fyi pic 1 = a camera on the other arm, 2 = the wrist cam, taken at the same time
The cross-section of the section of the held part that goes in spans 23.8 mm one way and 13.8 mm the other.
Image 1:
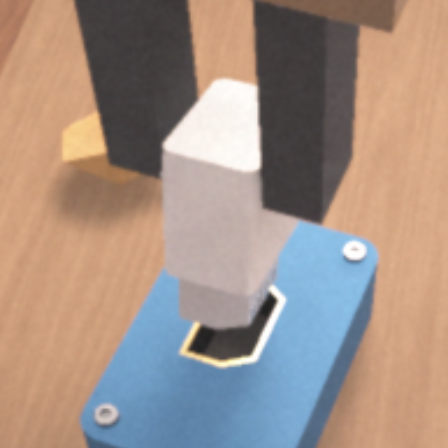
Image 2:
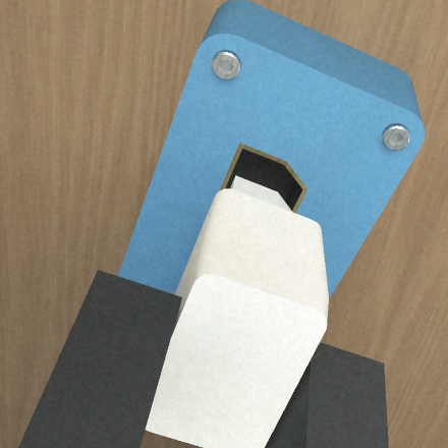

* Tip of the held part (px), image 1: [232, 293]
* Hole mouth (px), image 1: [236, 319]
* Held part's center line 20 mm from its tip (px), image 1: [234, 215]
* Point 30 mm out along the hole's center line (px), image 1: [231, 223]
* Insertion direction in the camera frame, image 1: [-0.01, 0.54, 0.84]
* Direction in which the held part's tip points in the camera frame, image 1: [-0.05, 0.68, 0.73]
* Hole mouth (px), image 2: [254, 209]
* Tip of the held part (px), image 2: [247, 242]
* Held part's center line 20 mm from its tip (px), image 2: [240, 295]
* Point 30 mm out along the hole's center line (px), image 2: [237, 309]
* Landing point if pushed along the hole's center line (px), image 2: [252, 213]
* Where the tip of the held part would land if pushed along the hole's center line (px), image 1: [234, 322]
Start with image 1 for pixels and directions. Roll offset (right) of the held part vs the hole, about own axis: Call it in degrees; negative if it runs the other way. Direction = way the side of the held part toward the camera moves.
0
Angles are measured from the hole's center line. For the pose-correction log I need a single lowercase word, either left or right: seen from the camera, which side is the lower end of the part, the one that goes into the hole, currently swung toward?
left
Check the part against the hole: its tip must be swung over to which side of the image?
Right
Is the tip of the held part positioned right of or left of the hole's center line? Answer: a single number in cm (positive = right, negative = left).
-0.05
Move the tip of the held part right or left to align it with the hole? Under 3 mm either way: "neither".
neither
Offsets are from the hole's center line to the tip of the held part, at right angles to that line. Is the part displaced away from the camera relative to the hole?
No
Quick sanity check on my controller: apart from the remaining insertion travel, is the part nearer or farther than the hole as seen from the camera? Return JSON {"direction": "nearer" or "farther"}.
{"direction": "nearer"}
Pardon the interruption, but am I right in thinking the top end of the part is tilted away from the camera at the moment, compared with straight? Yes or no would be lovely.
Yes
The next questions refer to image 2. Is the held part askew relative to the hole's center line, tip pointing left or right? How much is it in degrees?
1 degree left
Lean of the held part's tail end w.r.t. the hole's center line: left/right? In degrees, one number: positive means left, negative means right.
-1
